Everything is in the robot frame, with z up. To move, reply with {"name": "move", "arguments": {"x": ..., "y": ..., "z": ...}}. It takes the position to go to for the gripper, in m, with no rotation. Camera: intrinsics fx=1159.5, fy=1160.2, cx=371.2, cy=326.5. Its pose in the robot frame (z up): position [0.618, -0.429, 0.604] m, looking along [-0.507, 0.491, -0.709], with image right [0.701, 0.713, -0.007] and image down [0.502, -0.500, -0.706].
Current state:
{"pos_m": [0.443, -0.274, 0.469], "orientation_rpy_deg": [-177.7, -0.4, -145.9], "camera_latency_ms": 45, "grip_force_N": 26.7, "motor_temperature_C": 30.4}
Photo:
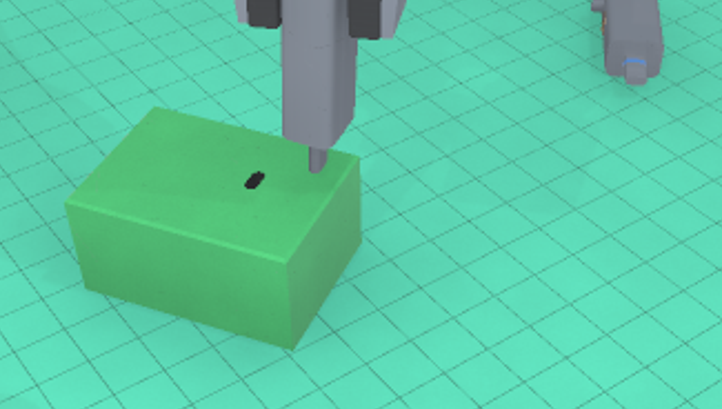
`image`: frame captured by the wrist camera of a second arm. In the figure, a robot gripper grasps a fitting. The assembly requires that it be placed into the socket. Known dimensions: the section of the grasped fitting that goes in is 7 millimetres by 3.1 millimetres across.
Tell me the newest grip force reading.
26.7 N
